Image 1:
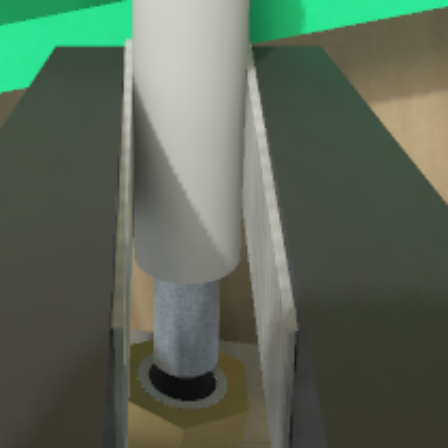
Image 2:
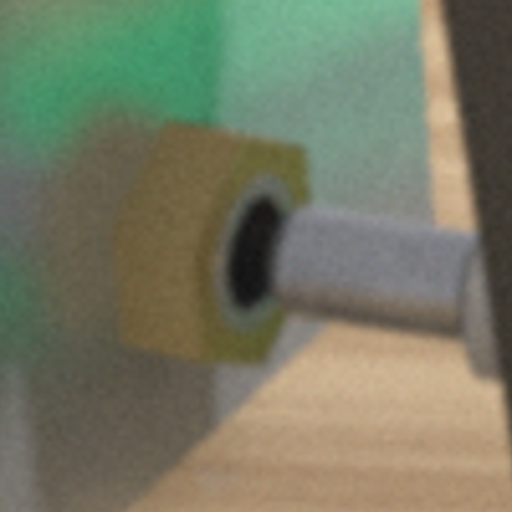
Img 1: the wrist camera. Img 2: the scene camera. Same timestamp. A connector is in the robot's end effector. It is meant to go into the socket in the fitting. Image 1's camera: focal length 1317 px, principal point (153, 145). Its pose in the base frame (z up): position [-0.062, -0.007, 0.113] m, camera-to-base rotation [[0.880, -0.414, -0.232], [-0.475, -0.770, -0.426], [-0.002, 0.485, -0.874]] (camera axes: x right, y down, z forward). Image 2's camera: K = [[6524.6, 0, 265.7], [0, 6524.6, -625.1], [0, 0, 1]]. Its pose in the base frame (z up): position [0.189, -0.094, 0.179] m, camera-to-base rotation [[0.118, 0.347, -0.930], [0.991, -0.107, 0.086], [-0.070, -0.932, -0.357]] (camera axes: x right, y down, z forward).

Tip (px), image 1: (185, 364)
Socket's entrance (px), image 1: (182, 378)
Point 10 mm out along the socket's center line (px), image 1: (202, 283)
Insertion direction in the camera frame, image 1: [-0.15, 0.86, 0.48]
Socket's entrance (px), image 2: (255, 253)
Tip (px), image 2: (282, 259)
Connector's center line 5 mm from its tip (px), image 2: (377, 273)
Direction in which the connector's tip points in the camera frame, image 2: [-0.93, -0.10, 0.36]
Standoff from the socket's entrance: 1.5 mm
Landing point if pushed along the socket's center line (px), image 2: (255, 253)
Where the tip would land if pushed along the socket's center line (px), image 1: (182, 378)

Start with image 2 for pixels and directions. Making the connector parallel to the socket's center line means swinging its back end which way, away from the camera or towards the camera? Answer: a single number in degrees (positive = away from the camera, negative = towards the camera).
-8

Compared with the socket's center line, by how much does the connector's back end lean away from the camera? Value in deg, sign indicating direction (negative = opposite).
8

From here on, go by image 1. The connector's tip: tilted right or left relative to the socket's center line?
Right

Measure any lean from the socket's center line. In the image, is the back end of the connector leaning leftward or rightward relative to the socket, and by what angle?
Leftward, 9°
